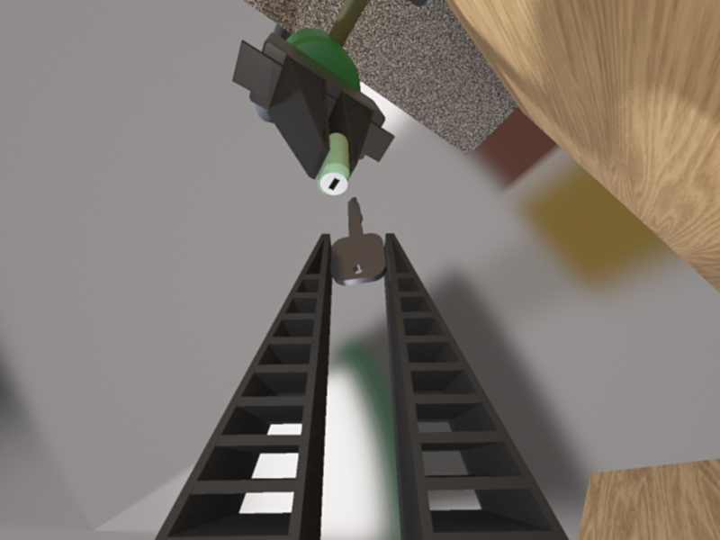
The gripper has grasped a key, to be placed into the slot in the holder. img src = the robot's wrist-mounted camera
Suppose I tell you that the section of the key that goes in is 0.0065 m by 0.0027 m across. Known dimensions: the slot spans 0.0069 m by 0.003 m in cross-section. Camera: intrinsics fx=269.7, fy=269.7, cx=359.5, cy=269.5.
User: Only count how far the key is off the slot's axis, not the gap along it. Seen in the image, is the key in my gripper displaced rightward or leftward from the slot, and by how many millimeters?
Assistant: Rightward, 10 mm
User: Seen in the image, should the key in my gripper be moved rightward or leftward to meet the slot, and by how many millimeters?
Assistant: Leftward, 10 mm
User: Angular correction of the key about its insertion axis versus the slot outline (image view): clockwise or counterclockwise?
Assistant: counterclockwise
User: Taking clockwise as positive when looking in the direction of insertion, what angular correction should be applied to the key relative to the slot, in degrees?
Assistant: -46.6°
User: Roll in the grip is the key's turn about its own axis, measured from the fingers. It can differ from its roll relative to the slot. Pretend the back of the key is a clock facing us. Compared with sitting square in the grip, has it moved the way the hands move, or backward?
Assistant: It has moved backward, 11.3°.
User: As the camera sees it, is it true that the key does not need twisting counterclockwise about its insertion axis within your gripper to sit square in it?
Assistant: Yes
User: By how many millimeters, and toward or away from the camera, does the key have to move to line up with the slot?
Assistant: 6 mm toward the camera.
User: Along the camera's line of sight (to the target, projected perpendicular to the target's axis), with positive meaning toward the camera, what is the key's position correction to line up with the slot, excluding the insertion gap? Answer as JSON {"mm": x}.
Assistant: {"mm": 6}
